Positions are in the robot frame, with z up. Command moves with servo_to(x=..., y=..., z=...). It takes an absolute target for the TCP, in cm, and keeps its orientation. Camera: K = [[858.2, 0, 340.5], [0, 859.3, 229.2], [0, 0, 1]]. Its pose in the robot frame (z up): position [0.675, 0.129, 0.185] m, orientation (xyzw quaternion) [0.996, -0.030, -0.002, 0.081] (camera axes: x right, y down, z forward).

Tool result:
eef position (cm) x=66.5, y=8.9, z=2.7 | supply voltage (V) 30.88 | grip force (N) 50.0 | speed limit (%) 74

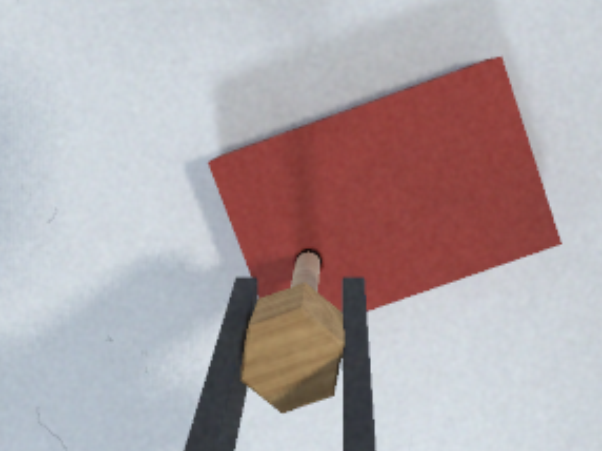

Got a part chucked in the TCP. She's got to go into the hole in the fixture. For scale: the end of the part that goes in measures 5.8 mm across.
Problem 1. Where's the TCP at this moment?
x=66.5, y=8.9, z=2.7

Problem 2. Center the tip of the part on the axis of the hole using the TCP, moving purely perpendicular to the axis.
servo_to(x=66.5, y=8.9, z=2.7)
